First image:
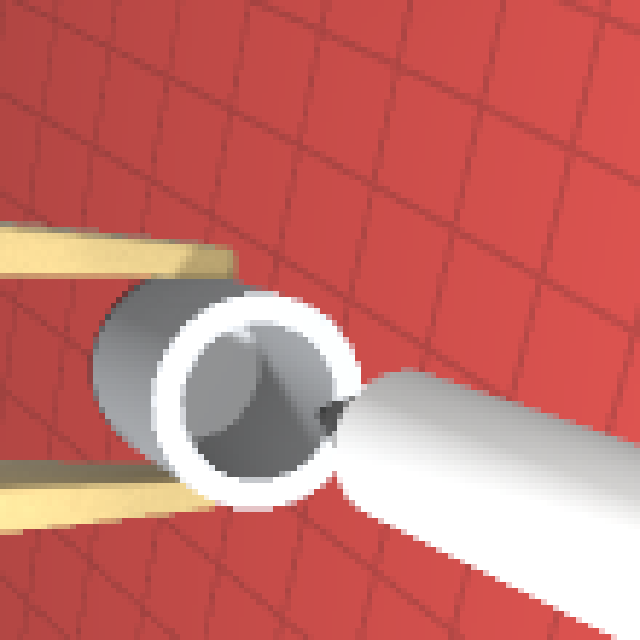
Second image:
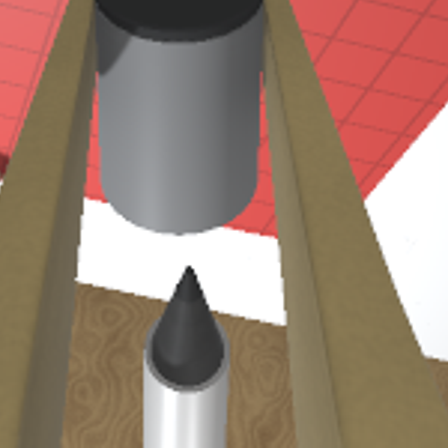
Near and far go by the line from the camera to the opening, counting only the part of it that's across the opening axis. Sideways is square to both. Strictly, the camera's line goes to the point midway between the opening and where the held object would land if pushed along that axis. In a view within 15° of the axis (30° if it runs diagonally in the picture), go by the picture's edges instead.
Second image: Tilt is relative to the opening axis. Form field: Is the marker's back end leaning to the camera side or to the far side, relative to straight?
The back end leans 6° to the far side.
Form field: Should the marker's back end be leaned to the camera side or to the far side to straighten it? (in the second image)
The back end should be leaned 6° to the camera side.
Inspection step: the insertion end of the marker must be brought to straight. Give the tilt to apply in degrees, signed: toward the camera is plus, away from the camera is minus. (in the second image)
-6°
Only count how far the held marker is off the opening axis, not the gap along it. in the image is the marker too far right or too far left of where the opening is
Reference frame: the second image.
too far right
